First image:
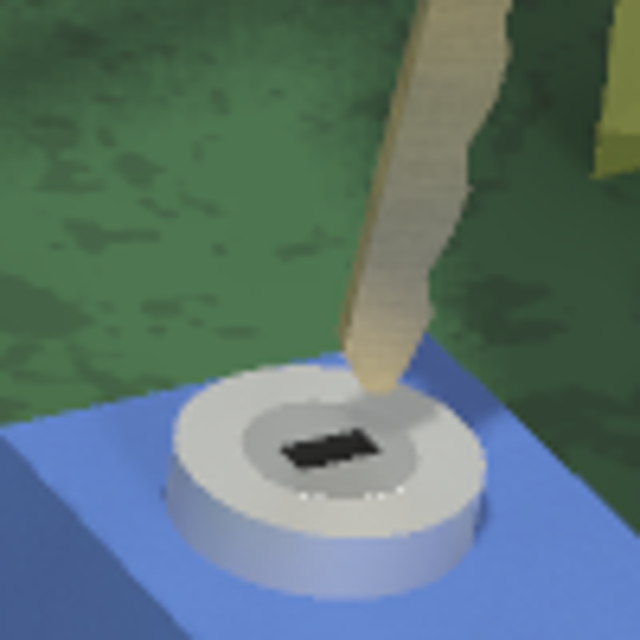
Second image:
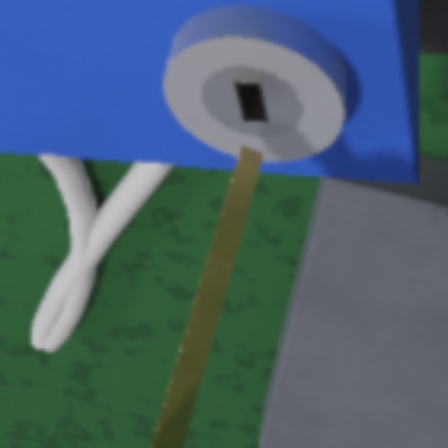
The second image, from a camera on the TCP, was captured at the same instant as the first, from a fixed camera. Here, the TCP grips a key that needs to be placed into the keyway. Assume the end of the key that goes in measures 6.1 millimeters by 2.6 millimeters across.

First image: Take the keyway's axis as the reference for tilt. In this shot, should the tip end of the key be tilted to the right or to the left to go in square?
It should be tilted to the right.
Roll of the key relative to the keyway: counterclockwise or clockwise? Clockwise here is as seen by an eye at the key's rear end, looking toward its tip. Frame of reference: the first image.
Clockwise
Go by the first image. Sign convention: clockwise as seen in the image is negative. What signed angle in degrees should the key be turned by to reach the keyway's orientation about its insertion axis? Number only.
20.5
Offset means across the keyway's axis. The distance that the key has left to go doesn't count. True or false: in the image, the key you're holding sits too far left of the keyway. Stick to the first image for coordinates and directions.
False
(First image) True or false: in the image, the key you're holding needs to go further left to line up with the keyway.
True
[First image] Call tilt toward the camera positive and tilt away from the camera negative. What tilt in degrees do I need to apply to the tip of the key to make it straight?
+4.8°
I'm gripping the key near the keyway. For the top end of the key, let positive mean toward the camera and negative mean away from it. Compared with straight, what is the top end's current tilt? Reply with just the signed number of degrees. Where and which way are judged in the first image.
4.8
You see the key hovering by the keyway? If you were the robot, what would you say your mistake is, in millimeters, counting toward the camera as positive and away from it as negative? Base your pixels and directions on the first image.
-1.8 mm
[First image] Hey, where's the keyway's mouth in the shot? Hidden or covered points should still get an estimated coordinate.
(329, 450)
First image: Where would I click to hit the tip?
(374, 380)
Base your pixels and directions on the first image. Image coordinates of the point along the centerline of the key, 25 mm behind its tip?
(452, 72)
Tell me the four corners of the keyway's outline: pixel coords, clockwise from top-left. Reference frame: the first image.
(276, 448), (359, 429), (383, 452), (299, 471)
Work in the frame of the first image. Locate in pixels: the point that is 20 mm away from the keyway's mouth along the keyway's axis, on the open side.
(375, 193)
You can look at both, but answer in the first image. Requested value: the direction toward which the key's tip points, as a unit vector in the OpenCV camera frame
[-0.09, 0.65, 0.75]
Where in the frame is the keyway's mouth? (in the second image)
(251, 102)
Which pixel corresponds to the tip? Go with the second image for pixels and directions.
(251, 153)
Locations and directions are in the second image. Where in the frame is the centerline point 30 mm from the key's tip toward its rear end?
(171, 429)
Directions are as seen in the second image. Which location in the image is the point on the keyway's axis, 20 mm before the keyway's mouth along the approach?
(223, 262)
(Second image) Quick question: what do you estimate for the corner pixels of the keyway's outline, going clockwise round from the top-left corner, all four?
(234, 81), (260, 83), (269, 122), (243, 120)
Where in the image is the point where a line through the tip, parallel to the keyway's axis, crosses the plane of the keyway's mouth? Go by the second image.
(256, 118)
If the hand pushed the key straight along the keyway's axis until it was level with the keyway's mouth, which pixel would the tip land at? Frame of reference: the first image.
(363, 441)
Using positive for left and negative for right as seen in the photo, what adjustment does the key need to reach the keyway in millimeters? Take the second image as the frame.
+0.9 mm
